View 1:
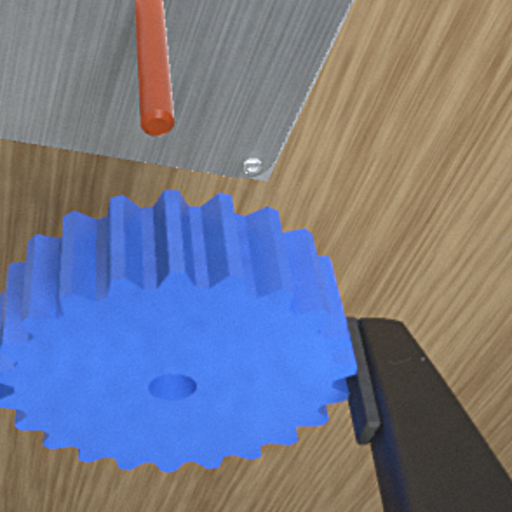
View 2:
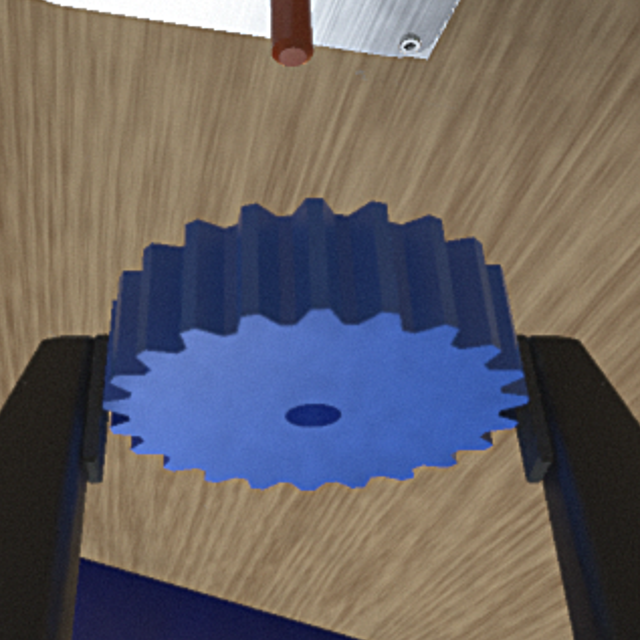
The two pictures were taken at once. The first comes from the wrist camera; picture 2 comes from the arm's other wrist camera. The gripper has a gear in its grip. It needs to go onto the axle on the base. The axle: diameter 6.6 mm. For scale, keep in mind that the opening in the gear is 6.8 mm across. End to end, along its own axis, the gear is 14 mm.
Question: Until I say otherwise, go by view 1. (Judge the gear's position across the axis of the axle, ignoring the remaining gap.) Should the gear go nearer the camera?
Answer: No
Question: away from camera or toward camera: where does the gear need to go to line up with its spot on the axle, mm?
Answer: away from camera, 0.7 mm
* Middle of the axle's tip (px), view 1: (157, 126)
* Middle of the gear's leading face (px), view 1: (167, 307)
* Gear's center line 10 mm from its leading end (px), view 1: (171, 364)
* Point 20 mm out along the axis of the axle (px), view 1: (162, 200)
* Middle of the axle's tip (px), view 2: (292, 57)
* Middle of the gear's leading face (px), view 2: (308, 314)
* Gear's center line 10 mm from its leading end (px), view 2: (311, 386)
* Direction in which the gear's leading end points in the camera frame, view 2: [0.00, -0.80, 0.60]
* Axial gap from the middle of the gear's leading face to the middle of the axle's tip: 44.1 mm
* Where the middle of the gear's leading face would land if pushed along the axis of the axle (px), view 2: (296, 60)
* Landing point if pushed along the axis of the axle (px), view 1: (155, 124)
